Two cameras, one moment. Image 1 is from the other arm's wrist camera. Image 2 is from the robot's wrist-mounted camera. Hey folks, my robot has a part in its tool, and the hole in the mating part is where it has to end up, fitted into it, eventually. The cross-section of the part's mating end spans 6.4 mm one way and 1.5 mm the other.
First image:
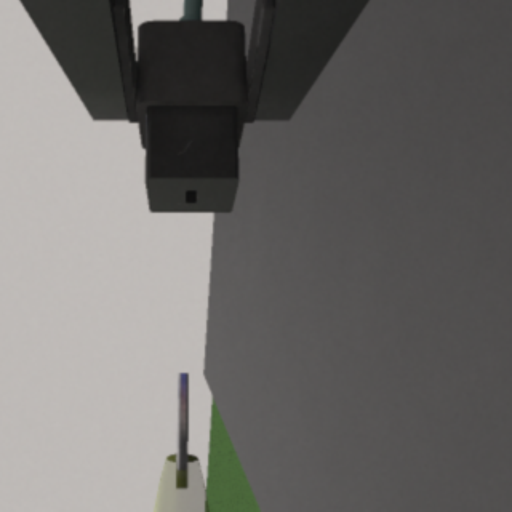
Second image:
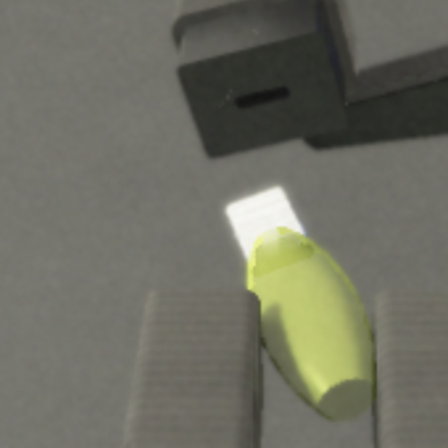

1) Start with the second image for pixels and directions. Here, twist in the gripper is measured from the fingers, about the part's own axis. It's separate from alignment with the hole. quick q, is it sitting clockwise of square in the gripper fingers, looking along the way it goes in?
no
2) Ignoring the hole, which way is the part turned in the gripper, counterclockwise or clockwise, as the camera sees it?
It's turned counterclockwise in the gripper.
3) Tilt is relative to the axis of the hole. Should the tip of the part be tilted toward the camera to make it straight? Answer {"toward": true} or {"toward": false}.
{"toward": true}
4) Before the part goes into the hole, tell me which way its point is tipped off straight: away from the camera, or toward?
Away
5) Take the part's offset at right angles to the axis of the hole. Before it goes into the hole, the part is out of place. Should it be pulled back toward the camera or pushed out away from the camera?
Pushed out
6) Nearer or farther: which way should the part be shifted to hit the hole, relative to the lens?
Farther
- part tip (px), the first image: (183, 380)
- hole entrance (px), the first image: (191, 197)
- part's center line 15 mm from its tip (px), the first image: (181, 501)
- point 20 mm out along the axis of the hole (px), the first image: (192, 335)
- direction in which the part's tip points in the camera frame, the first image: [0.01, -0.81, 0.59]
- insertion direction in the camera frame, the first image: [0.00, -0.93, 0.37]
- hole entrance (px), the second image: (262, 97)
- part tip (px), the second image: (255, 201)
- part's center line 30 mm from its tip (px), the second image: (326, 354)
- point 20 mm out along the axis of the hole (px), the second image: (256, 183)
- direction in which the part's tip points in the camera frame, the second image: [-0.24, -0.55, 0.80]
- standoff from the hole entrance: 25.9 mm
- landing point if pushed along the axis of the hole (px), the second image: (263, 88)
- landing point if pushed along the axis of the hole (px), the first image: (183, 196)
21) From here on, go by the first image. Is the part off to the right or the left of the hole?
It's off to the left.
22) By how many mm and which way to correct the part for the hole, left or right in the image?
1.2 mm right
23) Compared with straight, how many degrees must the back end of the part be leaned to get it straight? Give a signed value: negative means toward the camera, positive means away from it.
+15°
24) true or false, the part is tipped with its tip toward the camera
false
